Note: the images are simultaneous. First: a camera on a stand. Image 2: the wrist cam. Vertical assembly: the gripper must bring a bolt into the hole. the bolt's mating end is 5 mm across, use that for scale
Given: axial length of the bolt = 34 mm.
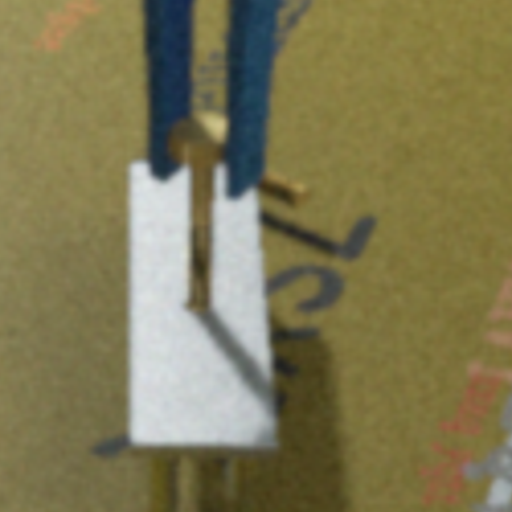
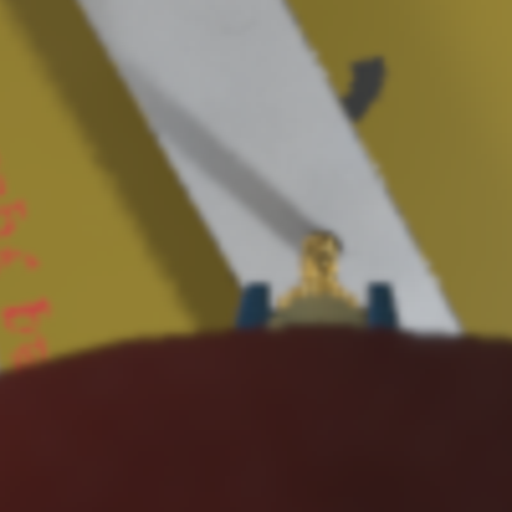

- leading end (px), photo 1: (199,305)
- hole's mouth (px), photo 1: (195,306)
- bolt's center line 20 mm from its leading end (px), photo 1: (201,204)
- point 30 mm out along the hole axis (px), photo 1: (199,153)
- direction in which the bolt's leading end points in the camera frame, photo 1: [-0.02, 0.86, 0.51]
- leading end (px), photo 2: (318,250)
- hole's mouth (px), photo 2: (322,247)
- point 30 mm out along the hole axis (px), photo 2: (323,325)
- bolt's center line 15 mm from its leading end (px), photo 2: (318,285)
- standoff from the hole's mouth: 0 mm
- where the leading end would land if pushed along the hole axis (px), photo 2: (318,249)
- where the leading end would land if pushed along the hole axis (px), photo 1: (199,306)
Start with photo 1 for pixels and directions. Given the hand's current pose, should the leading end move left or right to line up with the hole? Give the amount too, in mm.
1 mm left
